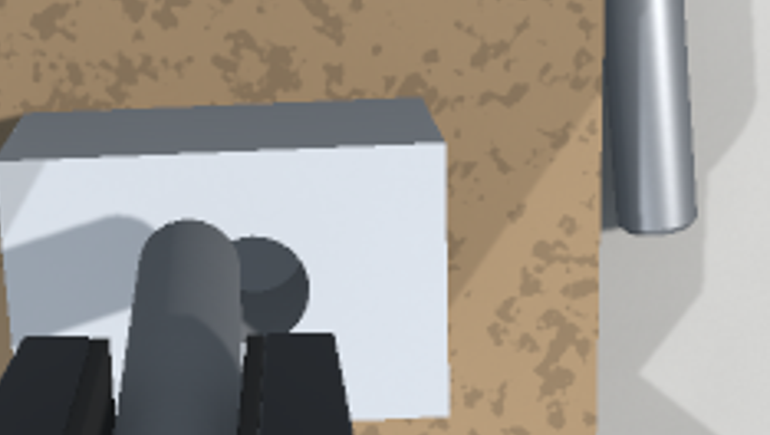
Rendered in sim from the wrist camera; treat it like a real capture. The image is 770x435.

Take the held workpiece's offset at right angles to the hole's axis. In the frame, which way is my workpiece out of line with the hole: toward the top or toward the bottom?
top

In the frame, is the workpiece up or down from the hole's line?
It's up from the line in the frame.

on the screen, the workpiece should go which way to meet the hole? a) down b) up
a

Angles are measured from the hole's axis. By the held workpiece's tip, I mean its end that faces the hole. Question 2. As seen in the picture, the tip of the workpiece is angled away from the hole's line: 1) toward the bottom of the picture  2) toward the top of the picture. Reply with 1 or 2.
2

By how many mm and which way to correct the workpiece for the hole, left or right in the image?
6.2 mm right

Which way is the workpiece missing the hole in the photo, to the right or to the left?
It's missing it to the left.
